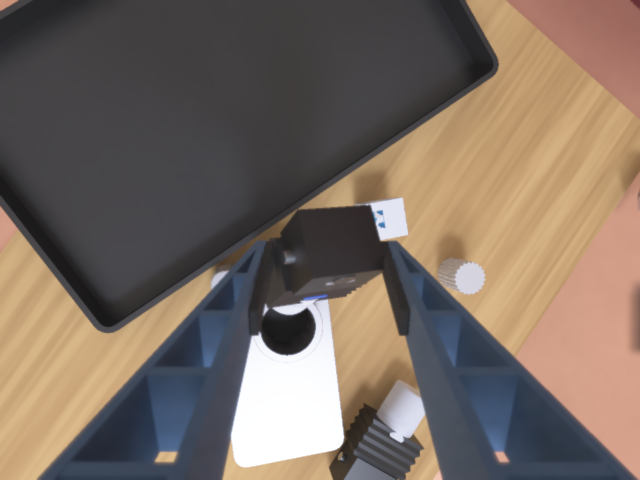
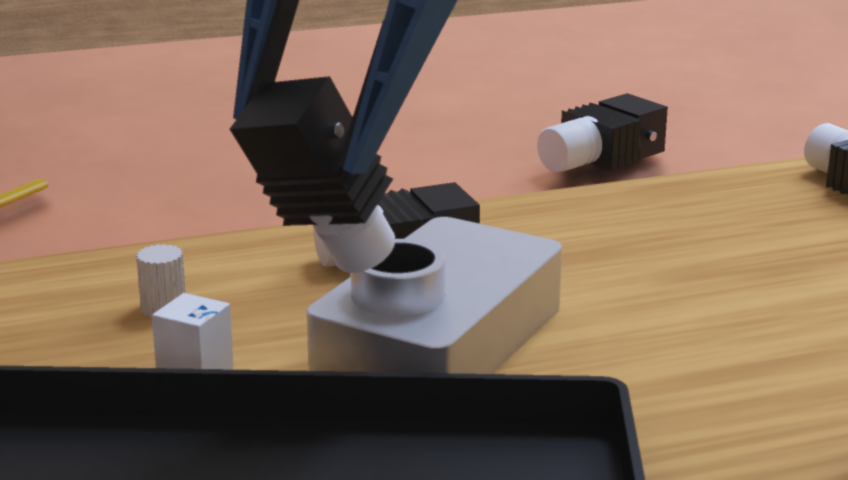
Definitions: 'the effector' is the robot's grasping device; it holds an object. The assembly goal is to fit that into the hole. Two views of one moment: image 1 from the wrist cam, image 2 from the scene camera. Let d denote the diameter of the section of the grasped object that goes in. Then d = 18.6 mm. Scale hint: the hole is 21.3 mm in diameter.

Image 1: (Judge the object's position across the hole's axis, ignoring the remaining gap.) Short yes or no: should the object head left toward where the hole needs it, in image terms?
No
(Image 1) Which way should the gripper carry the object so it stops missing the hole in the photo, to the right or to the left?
It should carry it to the right.
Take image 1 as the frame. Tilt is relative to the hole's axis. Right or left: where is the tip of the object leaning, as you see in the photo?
left
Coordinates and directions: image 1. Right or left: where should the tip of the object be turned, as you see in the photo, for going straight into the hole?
right
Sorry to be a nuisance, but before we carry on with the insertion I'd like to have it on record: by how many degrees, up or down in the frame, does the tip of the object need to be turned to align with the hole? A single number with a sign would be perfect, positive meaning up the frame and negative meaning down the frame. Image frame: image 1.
+24°
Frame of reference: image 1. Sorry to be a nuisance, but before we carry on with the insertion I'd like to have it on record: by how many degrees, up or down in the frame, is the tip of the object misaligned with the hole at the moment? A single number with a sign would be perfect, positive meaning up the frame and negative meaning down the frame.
-24°
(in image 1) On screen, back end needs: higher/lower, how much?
Lower, 24°
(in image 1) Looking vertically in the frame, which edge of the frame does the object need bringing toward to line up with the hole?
The bottom edge
